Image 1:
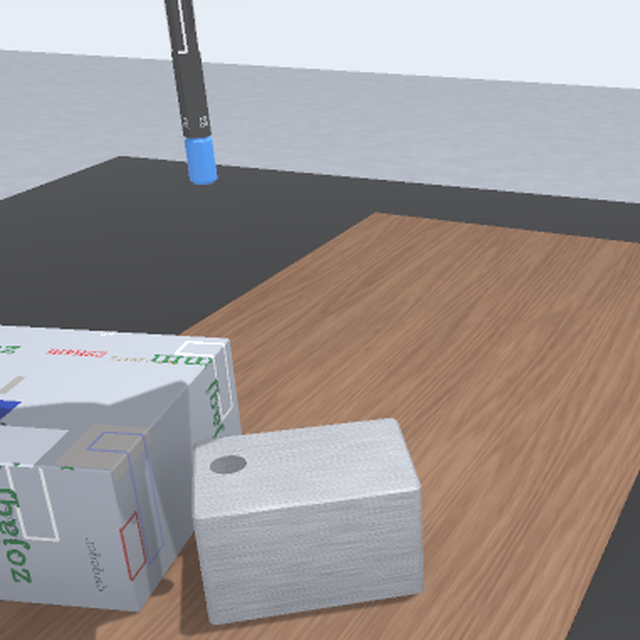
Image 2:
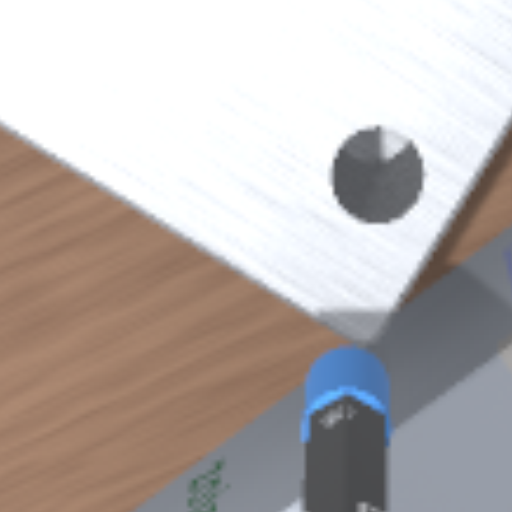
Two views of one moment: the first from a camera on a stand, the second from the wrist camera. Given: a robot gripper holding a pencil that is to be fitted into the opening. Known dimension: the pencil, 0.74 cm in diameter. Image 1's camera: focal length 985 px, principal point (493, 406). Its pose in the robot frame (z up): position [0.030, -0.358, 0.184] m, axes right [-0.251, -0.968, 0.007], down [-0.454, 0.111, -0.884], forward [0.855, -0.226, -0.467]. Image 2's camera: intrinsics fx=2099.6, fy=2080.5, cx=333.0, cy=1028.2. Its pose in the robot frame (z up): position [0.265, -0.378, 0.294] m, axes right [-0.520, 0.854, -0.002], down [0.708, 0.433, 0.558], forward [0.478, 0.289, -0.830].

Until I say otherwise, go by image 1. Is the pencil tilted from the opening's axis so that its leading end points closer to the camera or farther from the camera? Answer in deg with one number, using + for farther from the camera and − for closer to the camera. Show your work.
If it were straight, the pencil would be seen about 75° from end-on
It's seen about 78° from end-on
Its back end leans 78 - 75 = 3° farther from the camera, so its leading end points closer to the camera
Answer: -3
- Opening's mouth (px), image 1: (228, 464)
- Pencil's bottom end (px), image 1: (204, 182)
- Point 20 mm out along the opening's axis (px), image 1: (220, 409)
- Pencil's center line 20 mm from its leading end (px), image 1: (193, 108)
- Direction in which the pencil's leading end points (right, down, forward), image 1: [0.01, 0.90, 0.44]
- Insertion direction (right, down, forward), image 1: [-0.01, 0.88, 0.47]
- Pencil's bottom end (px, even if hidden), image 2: (347, 384)
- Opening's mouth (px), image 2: (377, 176)
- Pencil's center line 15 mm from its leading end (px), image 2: (346, 446)
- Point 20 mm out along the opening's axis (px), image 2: (380, 213)
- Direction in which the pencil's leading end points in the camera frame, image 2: [0.01, -0.59, 0.81]
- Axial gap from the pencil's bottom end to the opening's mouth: 90.0 mm
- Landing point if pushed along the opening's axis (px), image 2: (345, 166)
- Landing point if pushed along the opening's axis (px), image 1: (240, 461)

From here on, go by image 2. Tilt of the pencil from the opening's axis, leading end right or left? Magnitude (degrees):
1° right

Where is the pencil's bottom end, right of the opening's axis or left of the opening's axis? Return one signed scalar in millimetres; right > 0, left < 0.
-4.0
